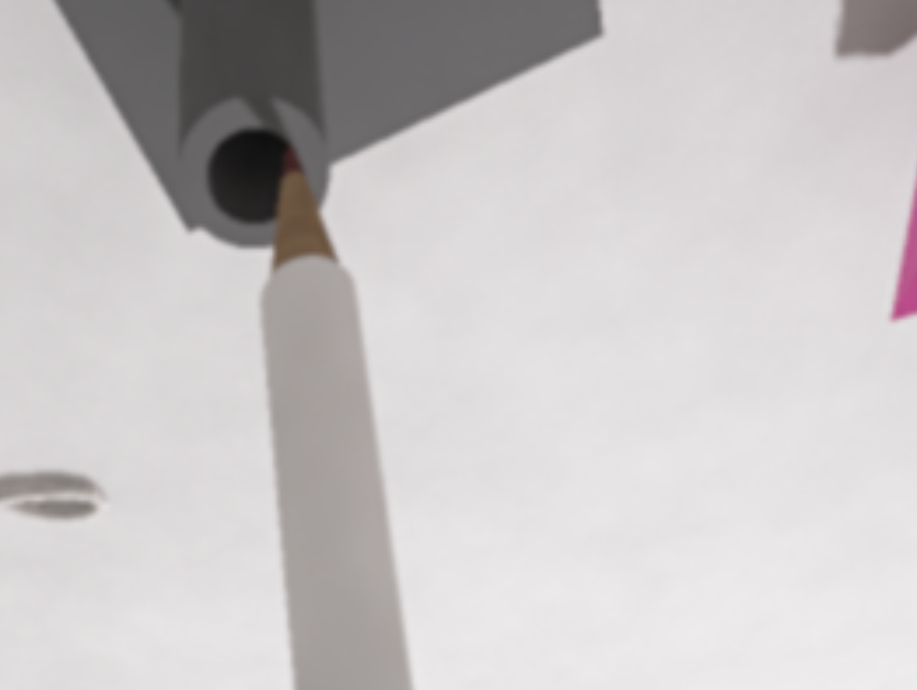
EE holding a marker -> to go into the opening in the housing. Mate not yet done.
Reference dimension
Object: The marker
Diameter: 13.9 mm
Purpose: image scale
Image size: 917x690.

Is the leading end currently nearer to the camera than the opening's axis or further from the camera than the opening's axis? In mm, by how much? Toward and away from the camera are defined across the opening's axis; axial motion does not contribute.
4 mm nearer

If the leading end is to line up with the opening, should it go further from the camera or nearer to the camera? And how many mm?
4 mm further

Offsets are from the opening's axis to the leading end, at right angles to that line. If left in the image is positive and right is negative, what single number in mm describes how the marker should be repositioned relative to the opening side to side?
+6 mm

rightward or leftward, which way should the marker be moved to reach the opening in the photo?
leftward

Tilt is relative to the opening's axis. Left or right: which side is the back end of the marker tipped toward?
Right

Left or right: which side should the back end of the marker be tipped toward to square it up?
Left
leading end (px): (291, 150)
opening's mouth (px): (254, 178)
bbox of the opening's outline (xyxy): [206, 127, 302, 224]
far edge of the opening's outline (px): (257, 224)
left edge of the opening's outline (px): (206, 181)
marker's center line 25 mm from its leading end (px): (304, 263)
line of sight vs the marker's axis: 33°

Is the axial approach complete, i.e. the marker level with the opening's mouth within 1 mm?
yes
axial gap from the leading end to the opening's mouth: 0 mm
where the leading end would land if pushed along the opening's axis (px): (291, 149)
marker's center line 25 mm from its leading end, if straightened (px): (297, 263)
